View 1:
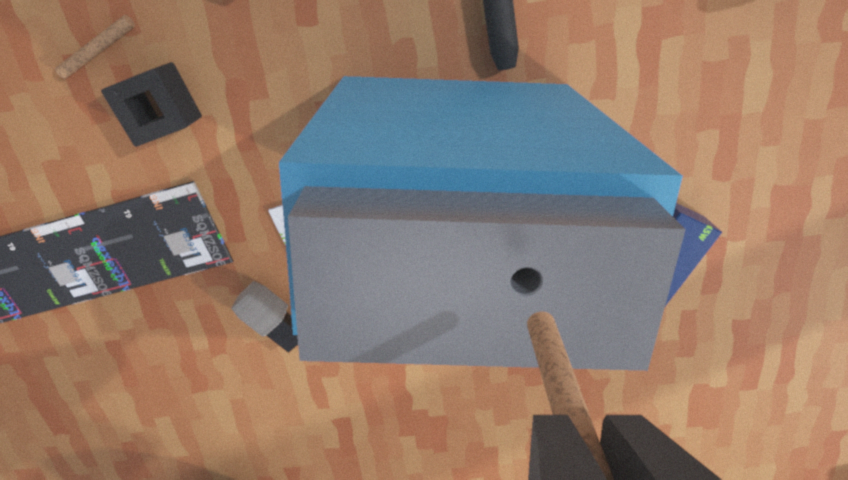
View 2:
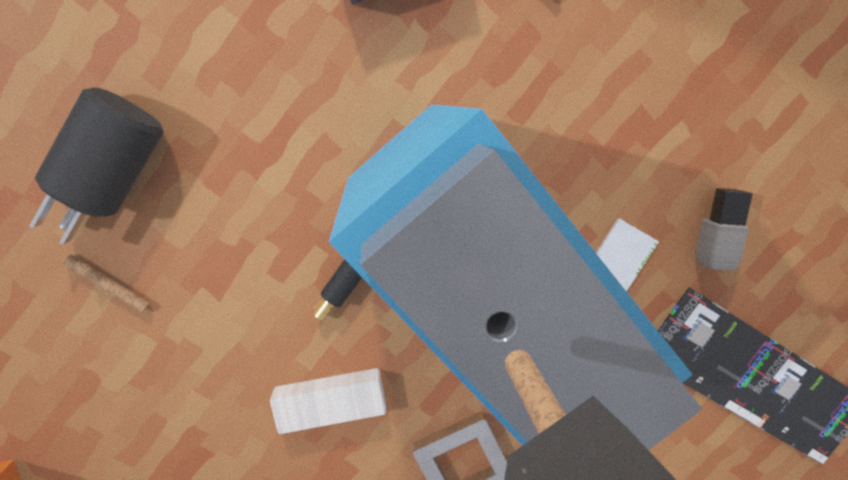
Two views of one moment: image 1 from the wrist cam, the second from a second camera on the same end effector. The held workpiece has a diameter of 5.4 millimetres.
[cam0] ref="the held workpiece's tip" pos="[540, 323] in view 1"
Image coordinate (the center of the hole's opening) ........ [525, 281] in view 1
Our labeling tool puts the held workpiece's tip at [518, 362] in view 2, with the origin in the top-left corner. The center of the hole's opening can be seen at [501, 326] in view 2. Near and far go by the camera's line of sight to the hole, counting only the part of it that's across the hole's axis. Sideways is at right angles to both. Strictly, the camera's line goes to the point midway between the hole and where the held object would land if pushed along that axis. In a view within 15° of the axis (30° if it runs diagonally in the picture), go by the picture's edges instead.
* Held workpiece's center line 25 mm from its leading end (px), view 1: [571, 415]
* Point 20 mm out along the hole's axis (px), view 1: [543, 334]
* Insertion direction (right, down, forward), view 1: [0.00, -0.44, 0.90]
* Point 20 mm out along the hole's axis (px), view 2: [524, 366]
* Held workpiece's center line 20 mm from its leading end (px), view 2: [548, 417]
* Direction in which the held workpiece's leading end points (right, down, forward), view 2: [-0.09, -0.25, 0.97]
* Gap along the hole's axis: 17 mm
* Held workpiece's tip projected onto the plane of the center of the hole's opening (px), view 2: [499, 328]
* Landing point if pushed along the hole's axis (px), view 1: [526, 279]
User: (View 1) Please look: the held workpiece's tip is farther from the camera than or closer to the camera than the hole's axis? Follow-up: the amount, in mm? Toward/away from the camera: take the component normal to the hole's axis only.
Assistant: Closer, 1 mm
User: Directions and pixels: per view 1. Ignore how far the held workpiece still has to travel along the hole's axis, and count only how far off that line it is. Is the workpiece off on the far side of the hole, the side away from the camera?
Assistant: No
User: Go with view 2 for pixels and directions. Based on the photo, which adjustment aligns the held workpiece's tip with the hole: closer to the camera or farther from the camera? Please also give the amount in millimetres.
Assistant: 0 mm
